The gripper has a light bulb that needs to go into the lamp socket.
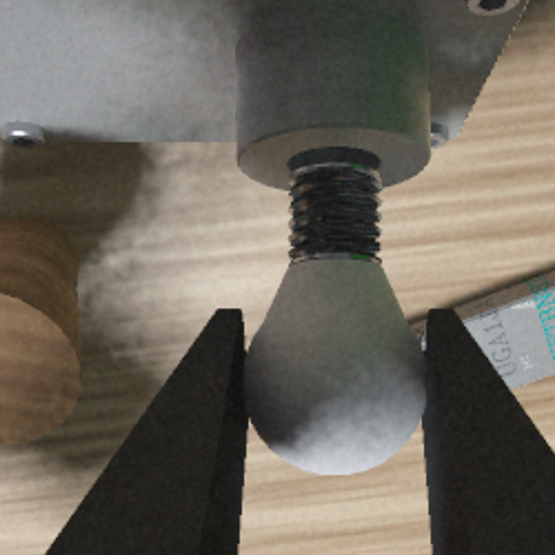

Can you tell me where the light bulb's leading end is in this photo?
(335, 176)

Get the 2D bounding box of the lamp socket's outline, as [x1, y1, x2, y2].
[287, 146, 381, 179]

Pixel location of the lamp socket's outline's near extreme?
(333, 146)

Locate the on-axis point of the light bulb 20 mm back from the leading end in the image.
(335, 334)

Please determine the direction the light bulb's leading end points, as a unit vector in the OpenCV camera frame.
[0.00, -0.99, 0.11]

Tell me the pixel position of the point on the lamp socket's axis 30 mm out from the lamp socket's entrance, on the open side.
(339, 388)

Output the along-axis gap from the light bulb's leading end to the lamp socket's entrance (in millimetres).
4.0

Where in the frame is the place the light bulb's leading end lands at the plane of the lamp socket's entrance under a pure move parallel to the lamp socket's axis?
(334, 145)

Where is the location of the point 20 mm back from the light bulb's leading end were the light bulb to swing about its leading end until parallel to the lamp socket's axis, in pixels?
(339, 333)

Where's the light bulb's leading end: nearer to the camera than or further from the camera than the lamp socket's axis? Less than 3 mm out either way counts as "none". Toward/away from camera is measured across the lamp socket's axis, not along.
nearer

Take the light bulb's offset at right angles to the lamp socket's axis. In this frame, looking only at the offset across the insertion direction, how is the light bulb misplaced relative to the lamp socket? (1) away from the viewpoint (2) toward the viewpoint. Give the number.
2

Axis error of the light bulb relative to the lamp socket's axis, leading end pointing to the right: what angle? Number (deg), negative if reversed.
1

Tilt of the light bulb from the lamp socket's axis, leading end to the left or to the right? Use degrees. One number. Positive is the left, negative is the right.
-1
